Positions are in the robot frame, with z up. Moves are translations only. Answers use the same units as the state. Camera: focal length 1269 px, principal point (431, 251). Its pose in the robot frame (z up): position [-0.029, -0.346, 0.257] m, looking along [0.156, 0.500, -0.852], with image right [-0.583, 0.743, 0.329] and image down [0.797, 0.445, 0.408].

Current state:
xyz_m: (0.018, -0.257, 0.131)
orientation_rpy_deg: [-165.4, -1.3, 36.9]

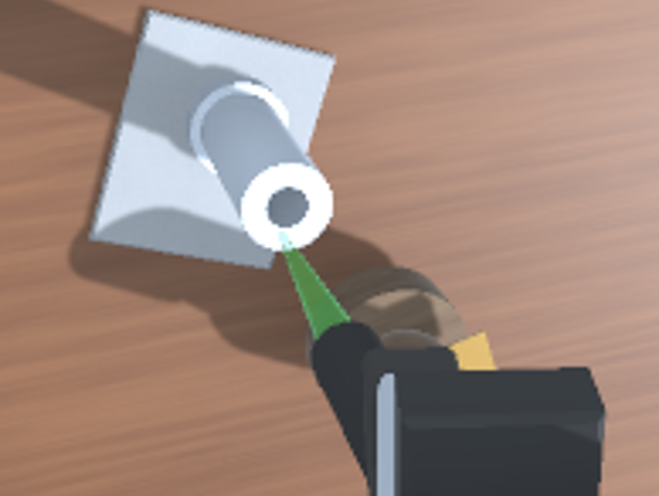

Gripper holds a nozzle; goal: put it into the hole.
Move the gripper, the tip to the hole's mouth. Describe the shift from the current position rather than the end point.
(-0.002, 0.004, -0.012)
